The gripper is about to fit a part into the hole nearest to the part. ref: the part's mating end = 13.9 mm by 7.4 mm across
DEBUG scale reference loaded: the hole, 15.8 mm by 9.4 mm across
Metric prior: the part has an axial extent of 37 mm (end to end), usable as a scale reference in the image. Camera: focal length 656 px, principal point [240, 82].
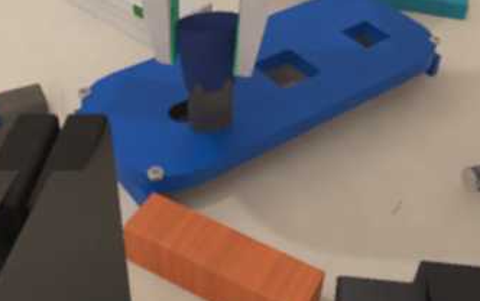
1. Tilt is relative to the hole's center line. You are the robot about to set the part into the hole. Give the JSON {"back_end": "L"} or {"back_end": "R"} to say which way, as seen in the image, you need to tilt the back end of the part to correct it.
{"back_end": "R"}
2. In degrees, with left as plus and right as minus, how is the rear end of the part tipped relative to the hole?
+2°
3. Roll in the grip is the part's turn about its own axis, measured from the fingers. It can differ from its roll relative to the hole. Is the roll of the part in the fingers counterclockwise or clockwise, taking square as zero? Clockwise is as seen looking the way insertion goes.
Counterclockwise
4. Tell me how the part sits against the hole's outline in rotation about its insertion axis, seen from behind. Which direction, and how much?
Clockwise, 22 degrees
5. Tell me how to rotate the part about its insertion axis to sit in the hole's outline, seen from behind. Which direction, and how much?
Counterclockwise, 22 degrees
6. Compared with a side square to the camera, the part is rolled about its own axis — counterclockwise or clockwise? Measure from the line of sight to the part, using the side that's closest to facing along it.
Counterclockwise
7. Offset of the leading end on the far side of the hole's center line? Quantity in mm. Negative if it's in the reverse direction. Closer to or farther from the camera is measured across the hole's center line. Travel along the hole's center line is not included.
-8
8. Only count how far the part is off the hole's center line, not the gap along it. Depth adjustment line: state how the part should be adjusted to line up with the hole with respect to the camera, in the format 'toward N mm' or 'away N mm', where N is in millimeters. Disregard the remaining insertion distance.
away 8 mm
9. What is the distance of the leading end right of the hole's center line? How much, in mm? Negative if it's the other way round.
+6
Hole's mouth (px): [192, 108]
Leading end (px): [210, 123]
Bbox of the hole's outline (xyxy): [168, 96, 214, 122]
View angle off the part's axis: 49°
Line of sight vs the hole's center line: 50°
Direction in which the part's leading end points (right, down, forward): [-0.02, 0.80, 0.60]
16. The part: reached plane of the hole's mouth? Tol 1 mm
Yes
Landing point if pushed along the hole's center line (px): [210, 124]
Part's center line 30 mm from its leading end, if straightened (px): [212, 43]
